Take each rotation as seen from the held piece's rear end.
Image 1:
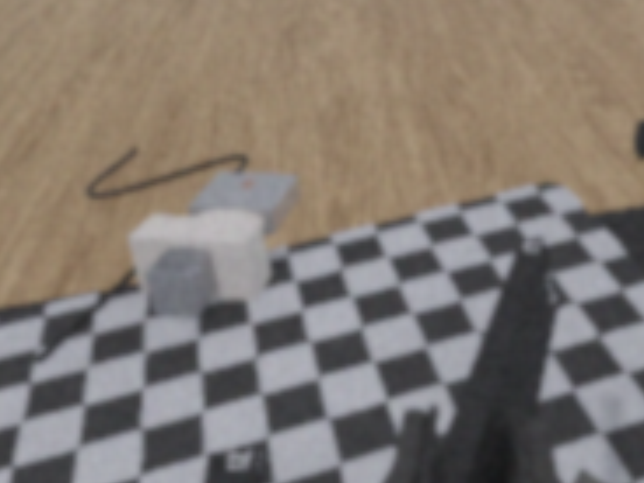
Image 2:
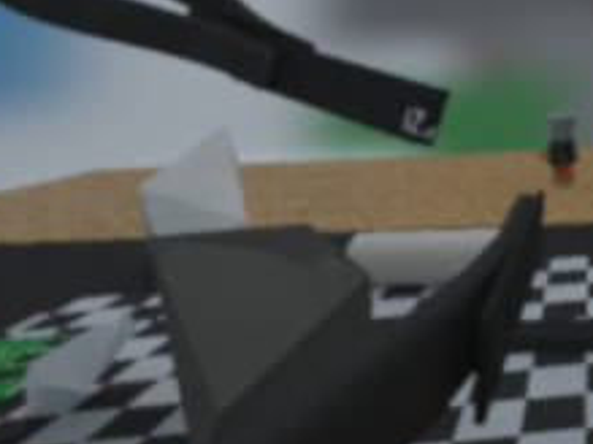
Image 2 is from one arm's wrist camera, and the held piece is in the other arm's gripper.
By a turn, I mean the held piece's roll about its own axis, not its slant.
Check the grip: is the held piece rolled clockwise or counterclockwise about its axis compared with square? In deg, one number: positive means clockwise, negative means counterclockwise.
-17
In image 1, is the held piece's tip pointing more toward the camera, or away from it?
Away
